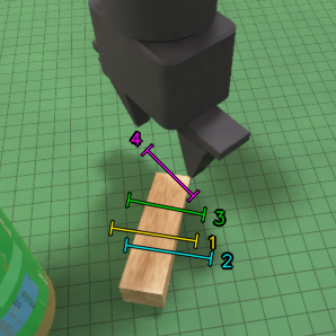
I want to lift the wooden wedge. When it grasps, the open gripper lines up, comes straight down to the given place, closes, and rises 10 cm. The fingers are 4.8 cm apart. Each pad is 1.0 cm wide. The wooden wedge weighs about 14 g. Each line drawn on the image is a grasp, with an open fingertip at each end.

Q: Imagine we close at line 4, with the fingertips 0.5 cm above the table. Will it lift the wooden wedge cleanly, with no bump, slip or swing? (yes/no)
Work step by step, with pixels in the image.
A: Open fingertips: [147, 150] and [193, 196]
Way in: clear.
The fingers overlap it by 0.1 cm from their tips.
They only catch its edge, so the first finger pushes it aside.
Answer: no
